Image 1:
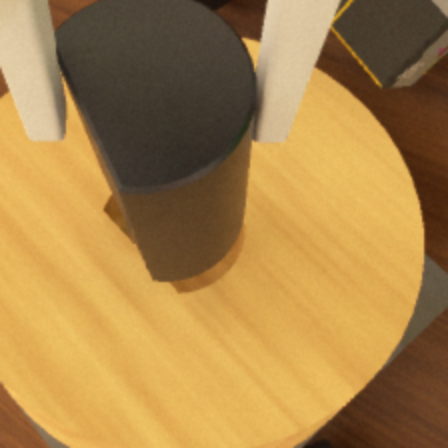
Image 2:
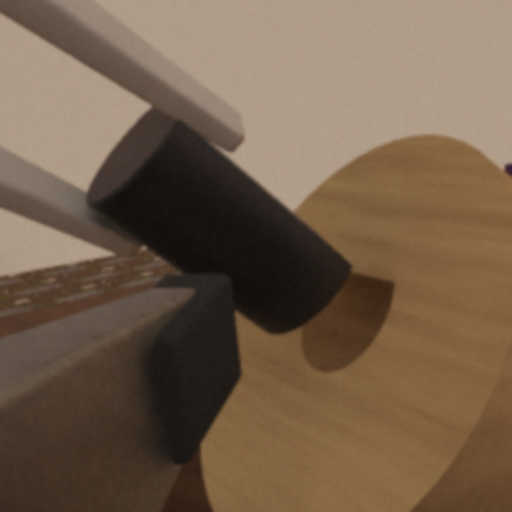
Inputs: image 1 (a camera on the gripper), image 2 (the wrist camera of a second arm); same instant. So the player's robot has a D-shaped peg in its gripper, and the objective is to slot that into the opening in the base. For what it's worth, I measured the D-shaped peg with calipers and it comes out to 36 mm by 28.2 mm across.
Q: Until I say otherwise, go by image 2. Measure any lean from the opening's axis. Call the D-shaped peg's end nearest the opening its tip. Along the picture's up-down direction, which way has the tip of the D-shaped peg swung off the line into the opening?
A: Downward
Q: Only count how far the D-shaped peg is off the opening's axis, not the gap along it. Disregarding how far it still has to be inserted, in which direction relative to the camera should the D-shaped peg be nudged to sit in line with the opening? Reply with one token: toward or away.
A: toward
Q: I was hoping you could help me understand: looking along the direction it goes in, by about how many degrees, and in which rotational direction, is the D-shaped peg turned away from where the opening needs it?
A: 16° clockwise
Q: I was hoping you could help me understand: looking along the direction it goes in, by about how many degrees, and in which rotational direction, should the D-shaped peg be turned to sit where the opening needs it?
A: 16° counterclockwise
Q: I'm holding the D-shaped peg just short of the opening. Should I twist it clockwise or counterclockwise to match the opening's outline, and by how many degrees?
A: Counterclockwise, 16 degrees.
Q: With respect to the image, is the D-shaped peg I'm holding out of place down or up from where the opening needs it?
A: up
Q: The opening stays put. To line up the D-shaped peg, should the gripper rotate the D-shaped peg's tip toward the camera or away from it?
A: Rotate the tip 5° away from the camera.
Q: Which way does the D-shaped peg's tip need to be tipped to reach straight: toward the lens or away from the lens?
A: Away from the lens, by 5°.
